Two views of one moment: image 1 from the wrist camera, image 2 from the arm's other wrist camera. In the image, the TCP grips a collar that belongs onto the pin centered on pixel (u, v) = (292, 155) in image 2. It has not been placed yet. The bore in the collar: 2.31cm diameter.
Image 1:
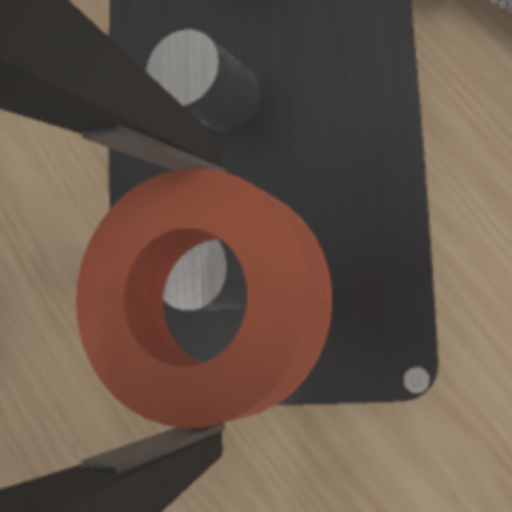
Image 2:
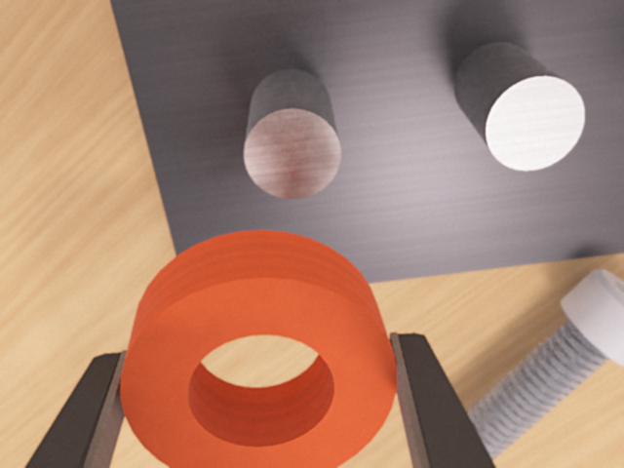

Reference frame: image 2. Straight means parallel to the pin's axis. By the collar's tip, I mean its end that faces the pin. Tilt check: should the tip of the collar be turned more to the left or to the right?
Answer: right

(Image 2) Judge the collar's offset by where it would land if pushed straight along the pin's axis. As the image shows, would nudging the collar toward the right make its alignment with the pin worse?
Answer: No

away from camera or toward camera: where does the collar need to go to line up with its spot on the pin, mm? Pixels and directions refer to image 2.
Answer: toward camera, 22 mm
